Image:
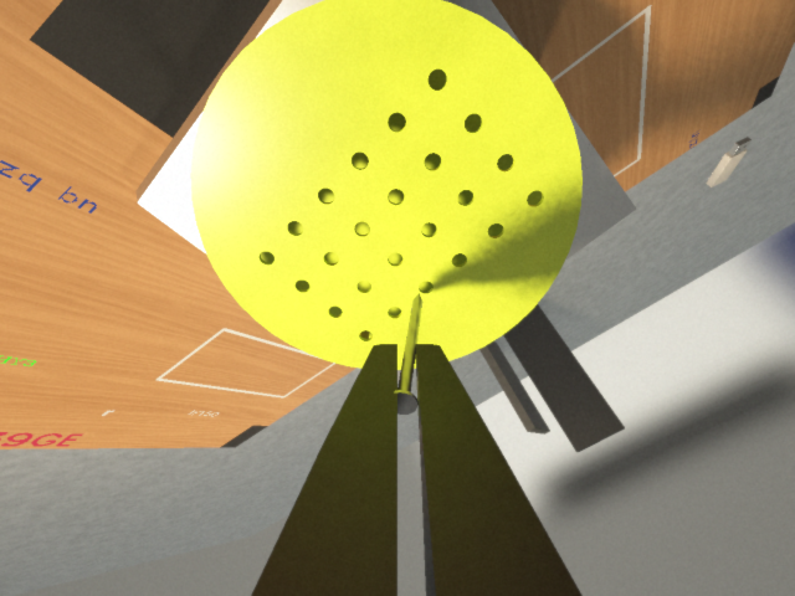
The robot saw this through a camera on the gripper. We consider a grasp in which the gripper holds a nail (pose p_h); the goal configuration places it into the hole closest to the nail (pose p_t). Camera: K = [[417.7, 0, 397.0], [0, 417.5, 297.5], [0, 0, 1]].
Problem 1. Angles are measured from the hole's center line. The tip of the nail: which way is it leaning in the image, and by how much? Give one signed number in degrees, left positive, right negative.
-7°
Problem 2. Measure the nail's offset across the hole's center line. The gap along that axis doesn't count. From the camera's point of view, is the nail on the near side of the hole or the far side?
The far side.
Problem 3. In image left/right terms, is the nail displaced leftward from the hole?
Yes
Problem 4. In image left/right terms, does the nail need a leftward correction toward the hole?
No
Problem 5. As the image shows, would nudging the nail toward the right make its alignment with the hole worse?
No
